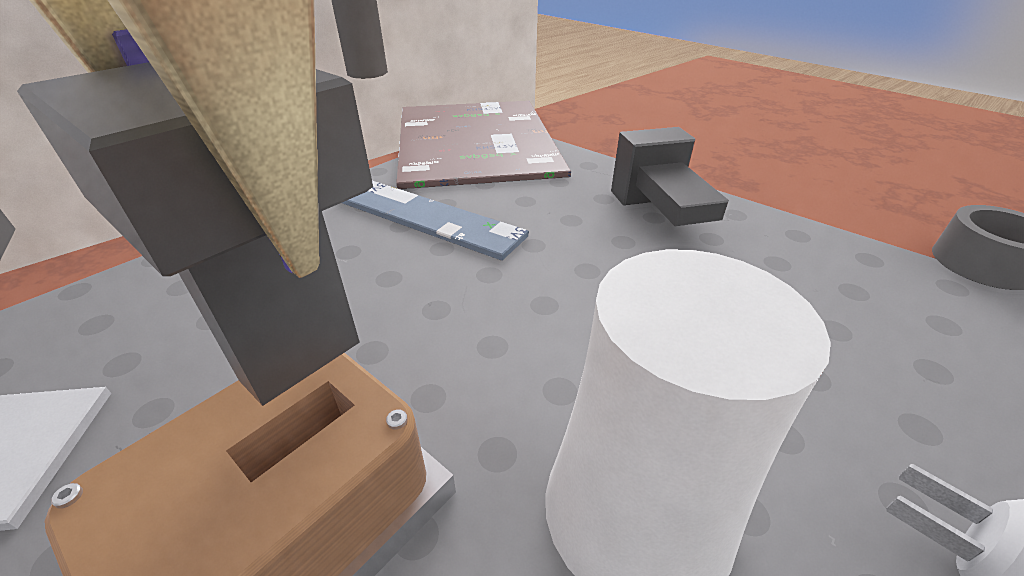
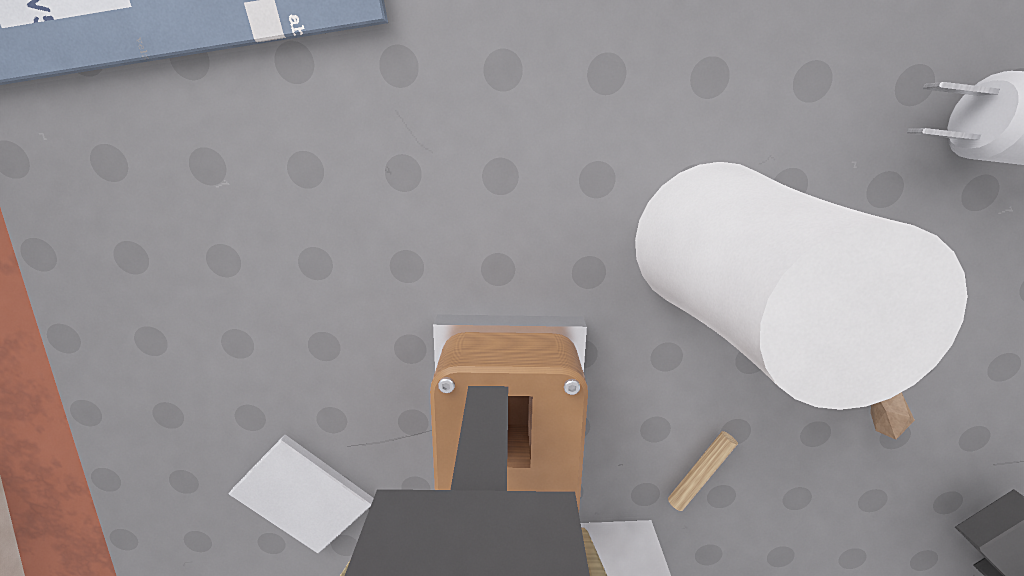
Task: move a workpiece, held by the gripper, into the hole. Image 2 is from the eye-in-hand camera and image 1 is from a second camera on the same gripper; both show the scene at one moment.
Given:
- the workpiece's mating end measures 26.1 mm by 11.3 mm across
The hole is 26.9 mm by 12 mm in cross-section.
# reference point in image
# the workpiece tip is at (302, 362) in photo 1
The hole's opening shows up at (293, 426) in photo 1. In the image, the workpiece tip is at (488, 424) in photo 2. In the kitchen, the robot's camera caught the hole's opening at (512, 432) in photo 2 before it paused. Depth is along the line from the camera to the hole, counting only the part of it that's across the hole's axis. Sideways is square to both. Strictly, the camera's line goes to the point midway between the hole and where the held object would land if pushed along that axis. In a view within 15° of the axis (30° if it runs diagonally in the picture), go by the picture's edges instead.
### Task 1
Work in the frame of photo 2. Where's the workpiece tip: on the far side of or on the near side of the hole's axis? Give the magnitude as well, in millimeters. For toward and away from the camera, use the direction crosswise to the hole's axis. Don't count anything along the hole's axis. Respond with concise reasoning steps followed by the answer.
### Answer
Photo 2: tip at (488, 424), hole at (512, 432)
Photo 1: tip at (302, 362), hole at (293, 426)
Let g be the gap along the axis, d the offset away from photo 2's camera, and s the offset to the right in photo 2
s ≈ -7.5 mm
In photo 2 it looks -2.4 mm out along the axis: 0.59 g + 0.81 d + 0.03 s = -2.4
In photo 1 it looks 13.0 mm out along the axis: 0.66 g - 0.13 d - 0.74 s = 13.0
Solving: g = 9.4 mm, d = -9.5 mm
Answer: 9.5 mm to the near side
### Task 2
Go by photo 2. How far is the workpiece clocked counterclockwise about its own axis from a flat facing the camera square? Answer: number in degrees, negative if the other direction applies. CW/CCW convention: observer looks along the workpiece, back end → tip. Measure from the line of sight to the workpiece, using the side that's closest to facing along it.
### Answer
+4
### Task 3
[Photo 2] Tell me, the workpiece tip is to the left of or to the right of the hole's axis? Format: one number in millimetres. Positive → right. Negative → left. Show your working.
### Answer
Tip at (488, 424), hole at (512, 432)
Gap along the axis ≈ 9.4 mm
Pushed straight in, it lands at (489, 406)
Its miss has a component of 23.7 px left
Scale that way ≈ 3.18 px/mm
Offset = 23.7 / 3.18 = 7.5 mm
Answer: -7.5
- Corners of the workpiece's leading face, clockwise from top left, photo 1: (244, 382), (334, 327), (356, 344), (264, 404)
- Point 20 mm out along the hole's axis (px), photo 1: (265, 371)
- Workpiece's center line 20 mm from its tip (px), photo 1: (277, 301)
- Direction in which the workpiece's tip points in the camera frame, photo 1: [0.00, 0.78, 0.63]
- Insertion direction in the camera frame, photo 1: [0.00, 0.78, 0.63]
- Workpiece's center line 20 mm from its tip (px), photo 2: (484, 471)
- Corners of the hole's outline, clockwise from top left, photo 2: (493, 395), (532, 396), (530, 467), (493, 467)
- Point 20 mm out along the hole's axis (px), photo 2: (512, 477)
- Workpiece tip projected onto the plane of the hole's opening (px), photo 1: (312, 387)
